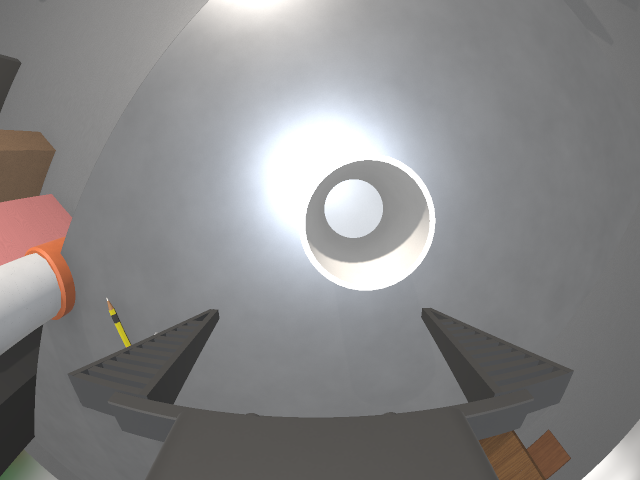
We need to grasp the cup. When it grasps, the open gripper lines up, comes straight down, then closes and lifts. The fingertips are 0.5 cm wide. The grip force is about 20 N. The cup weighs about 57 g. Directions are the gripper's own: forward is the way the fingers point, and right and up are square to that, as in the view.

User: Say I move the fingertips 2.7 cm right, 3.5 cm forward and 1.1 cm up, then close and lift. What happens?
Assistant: It slips out as the fingers close.

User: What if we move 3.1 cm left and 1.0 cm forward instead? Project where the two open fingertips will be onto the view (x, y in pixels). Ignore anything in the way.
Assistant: [173, 303] and [358, 307]

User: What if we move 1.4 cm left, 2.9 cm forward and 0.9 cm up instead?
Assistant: [209, 278] and [384, 278]
